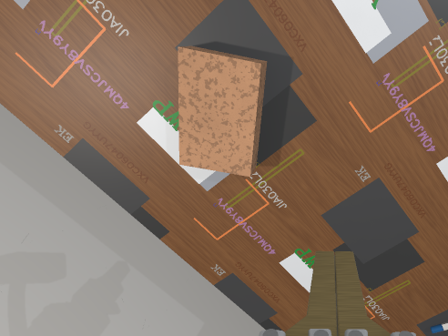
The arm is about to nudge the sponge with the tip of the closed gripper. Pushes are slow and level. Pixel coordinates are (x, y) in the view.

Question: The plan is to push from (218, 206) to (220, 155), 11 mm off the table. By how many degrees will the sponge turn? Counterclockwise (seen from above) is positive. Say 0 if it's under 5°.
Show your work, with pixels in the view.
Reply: In the view, it goes mostly up.
The center of mass is at (222, 114).
The push's line passes through the center of mass.
Pushing up, through the center of mass, slides it with almost no turn.
Answer: 0
